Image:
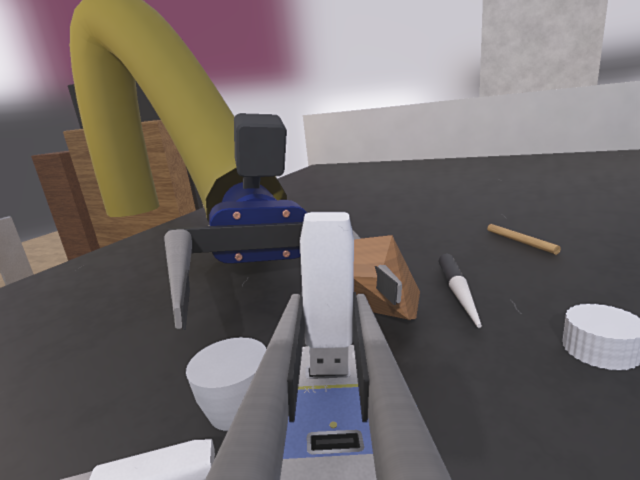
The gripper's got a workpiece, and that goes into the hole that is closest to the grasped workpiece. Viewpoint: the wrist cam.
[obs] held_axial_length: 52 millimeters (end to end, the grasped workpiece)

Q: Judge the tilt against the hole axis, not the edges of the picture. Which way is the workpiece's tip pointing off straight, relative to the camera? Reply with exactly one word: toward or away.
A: away

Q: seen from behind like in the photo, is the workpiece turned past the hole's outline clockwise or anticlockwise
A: clockwise

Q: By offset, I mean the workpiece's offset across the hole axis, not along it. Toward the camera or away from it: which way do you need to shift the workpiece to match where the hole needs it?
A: Away
